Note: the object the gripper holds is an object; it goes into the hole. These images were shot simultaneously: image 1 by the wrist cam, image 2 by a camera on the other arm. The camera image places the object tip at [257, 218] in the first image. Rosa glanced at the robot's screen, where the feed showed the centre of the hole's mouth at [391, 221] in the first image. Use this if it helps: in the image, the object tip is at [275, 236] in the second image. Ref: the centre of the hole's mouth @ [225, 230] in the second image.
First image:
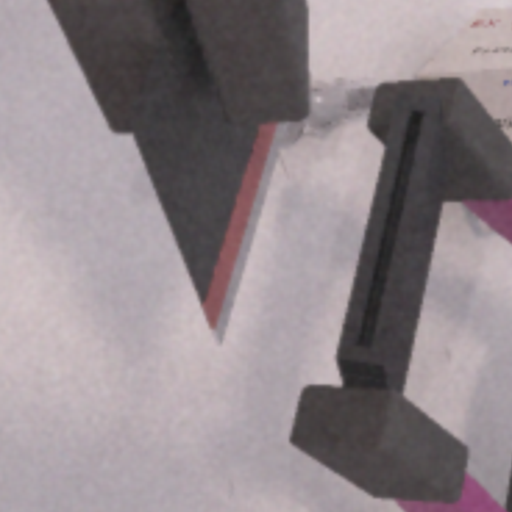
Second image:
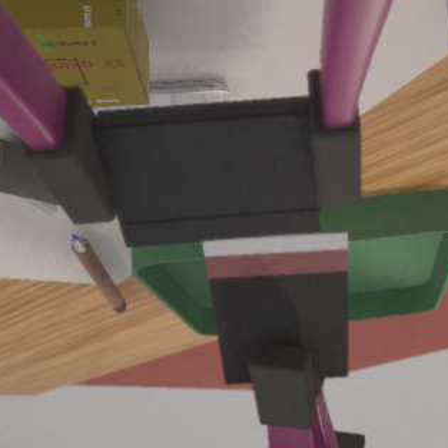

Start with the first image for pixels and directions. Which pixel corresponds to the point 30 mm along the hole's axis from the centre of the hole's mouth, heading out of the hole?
[372, 92]
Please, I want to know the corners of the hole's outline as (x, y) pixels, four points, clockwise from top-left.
[411, 108], [422, 110], [369, 345], [357, 343]
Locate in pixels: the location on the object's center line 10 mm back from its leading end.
[243, 172]
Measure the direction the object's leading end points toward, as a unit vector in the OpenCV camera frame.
[-0.02, 0.54, 0.84]
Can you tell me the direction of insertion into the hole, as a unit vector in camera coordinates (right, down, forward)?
[-0.02, 0.50, 0.86]
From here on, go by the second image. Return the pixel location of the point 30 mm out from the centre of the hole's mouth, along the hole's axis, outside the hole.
[247, 346]
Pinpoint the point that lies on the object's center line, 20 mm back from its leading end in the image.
[281, 308]
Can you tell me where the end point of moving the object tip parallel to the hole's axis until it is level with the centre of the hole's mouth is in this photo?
[268, 185]
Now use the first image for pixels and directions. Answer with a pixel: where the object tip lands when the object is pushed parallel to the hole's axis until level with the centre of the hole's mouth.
[272, 264]
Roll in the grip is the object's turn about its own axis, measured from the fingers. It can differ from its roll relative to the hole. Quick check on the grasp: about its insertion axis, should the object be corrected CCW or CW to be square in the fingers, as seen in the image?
CCW
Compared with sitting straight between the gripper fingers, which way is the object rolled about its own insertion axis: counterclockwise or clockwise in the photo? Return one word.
clockwise
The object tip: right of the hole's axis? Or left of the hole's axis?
left
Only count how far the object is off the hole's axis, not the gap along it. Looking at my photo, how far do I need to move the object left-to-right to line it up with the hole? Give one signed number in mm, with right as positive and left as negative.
+13.8 mm
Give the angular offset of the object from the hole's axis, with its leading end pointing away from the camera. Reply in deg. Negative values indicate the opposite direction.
-2
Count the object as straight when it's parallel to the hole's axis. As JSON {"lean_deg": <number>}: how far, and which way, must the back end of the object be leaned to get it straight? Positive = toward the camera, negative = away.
{"lean_deg": 2}
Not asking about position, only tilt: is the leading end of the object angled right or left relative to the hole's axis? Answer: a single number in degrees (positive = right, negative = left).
-1
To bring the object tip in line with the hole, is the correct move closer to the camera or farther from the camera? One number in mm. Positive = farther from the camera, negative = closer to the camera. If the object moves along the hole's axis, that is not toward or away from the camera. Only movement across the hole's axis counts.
1.5
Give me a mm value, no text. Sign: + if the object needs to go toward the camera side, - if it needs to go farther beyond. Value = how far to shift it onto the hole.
-1.5
